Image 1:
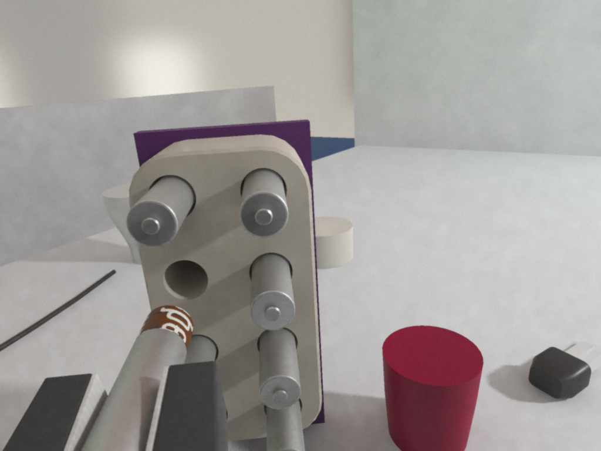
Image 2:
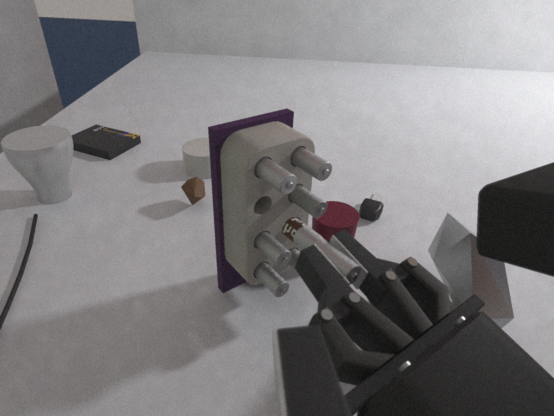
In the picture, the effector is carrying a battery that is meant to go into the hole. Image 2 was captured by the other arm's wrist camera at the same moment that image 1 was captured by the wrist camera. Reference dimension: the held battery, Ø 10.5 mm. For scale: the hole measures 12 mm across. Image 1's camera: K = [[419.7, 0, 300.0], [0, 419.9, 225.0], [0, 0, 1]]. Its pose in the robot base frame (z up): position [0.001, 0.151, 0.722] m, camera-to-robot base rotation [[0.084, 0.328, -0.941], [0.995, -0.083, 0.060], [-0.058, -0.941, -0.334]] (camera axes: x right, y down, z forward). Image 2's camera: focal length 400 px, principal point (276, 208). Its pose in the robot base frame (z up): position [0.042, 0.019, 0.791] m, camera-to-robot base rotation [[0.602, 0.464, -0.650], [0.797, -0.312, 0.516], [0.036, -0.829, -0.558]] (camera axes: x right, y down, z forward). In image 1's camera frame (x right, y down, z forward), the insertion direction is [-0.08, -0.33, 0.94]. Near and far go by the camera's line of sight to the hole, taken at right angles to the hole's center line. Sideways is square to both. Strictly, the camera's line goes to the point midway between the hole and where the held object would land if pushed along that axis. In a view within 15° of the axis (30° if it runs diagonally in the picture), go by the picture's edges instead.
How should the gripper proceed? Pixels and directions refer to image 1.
It's lined up and straight, so slide it straight in.
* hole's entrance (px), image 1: (185, 280)
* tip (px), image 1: (169, 325)
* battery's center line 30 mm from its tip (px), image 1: (128, 432)
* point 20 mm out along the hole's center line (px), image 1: (170, 319)
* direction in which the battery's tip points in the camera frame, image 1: [-0.08, -0.33, 0.94]
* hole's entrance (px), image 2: (262, 205)
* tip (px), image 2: (289, 225)
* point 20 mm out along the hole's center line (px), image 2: (285, 224)
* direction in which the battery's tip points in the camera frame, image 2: [-0.60, -0.46, 0.65]
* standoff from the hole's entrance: 22.7 mm
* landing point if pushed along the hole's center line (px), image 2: (263, 205)
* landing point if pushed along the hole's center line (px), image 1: (187, 279)
